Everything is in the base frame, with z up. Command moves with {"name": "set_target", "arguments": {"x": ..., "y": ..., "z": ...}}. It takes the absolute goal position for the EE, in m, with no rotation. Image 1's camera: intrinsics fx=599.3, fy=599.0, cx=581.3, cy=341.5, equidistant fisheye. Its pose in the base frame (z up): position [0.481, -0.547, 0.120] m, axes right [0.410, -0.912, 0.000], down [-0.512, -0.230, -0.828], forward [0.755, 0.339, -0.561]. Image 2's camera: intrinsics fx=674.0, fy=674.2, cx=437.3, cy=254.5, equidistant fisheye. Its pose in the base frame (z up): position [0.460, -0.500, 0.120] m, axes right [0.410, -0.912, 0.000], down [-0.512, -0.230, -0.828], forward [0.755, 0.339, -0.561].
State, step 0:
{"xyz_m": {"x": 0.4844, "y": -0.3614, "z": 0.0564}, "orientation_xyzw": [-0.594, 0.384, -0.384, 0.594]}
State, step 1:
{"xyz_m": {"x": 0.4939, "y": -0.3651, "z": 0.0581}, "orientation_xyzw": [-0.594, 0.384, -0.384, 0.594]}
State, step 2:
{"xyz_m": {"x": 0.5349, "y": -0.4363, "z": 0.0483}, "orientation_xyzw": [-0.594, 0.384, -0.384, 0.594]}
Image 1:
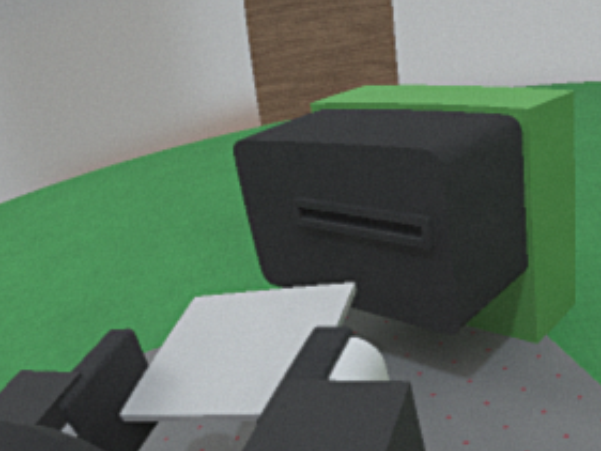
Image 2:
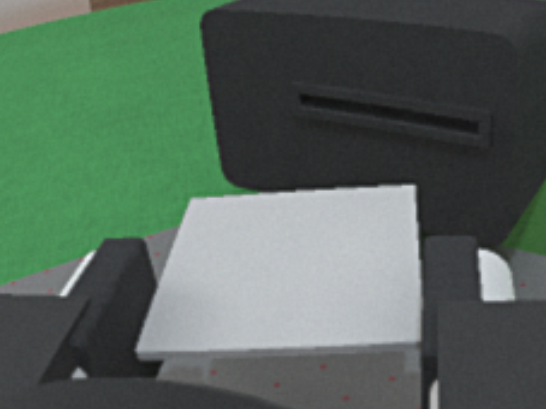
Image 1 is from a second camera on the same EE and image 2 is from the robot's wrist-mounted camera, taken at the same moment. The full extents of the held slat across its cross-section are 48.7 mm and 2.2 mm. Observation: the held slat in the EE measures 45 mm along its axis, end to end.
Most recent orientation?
[-0.594, 0.384, -0.384, 0.594]

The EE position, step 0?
{"x": 0.4844, "y": -0.3614, "z": 0.0564}

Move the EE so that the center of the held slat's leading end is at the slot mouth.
{"name": "set_target", "arguments": {"x": 0.5670, "y": -0.4393, "z": 0.0553}}

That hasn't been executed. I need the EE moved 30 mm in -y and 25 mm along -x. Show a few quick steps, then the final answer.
Now at {"x": 0.5349, "y": -0.4363, "z": 0.0483}
Move by {"x": -0.0250, "y": -0.0300, "z": 0.0000}
x: 0.5349 - 0.0250 = 0.5099
y: -0.4363 - 0.0300 = -0.4663
z: 0.0483 + 0.0000 = 0.0483
So: {"name": "set_target", "arguments": {"x": 0.5099, "y": -0.4663, "z": 0.0483}}
